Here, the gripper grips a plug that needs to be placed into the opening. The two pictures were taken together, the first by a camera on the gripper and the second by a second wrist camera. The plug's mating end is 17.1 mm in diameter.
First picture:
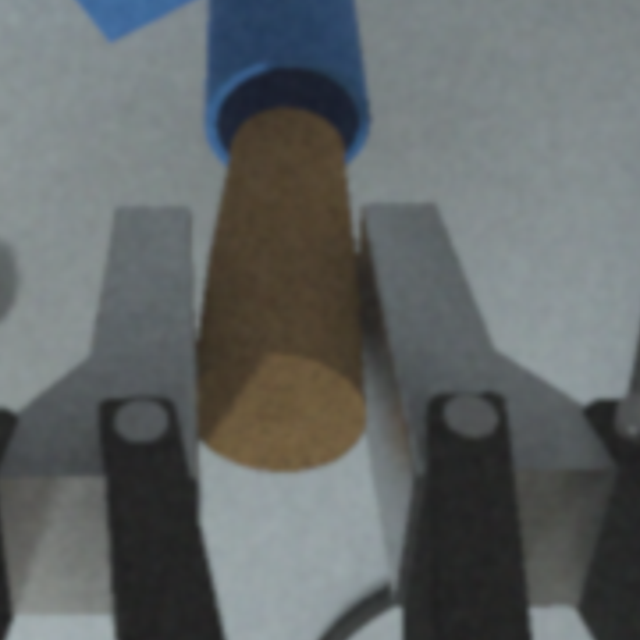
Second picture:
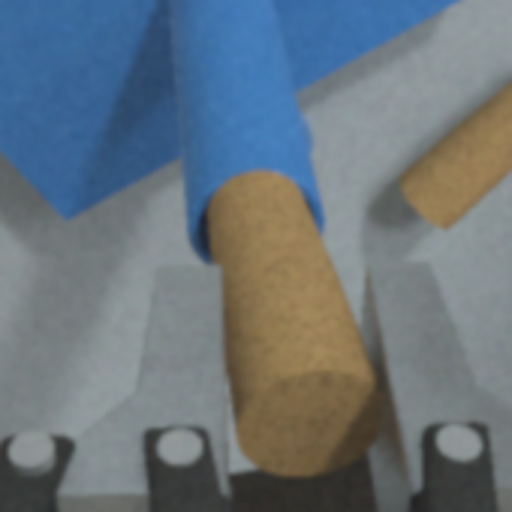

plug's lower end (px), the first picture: (287,153)
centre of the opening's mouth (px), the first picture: (287,125)
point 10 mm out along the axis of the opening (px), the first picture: (289,177)
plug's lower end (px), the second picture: (255,209)
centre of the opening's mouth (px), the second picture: (256,228)
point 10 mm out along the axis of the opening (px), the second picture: (263,272)
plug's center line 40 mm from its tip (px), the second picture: (309,415)
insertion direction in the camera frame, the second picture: [-0.07, -0.57, 0.82]
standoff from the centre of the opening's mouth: 0.6 mm
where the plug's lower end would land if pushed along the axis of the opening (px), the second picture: (255,207)
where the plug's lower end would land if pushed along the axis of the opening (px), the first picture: (287,150)
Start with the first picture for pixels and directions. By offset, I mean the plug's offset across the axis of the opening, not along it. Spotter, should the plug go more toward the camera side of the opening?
Yes
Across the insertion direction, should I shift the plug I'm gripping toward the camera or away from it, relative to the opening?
I should shift it toward the camera.
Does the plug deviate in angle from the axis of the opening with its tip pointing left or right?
right
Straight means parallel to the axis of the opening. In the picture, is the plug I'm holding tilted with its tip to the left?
No
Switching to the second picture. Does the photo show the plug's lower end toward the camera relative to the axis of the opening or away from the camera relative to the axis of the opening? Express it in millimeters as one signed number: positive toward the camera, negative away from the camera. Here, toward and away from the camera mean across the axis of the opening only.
4.0
